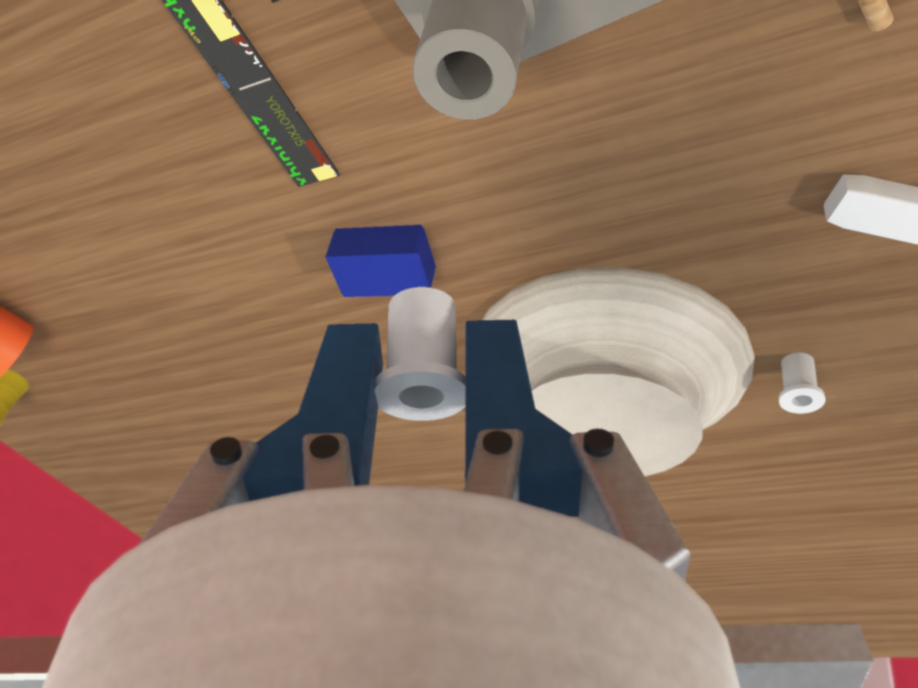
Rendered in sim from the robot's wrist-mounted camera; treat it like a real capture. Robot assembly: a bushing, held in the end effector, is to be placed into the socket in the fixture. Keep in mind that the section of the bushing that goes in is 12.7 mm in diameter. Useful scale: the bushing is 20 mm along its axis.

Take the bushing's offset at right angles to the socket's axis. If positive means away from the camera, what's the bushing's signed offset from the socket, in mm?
+6.3 mm
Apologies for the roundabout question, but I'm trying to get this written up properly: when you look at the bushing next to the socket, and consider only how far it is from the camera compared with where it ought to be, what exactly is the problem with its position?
It's too far from the camera
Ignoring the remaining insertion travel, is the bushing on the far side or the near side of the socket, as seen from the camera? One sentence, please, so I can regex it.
It is on the far side.
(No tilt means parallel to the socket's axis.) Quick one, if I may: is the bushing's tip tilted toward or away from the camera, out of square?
Toward
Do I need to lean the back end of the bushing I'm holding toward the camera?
Yes.
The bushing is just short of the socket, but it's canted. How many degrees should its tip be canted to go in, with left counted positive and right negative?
-10°
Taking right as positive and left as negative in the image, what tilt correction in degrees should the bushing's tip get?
10°
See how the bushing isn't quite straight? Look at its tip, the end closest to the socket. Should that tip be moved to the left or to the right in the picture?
Right
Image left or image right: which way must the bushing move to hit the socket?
Image left
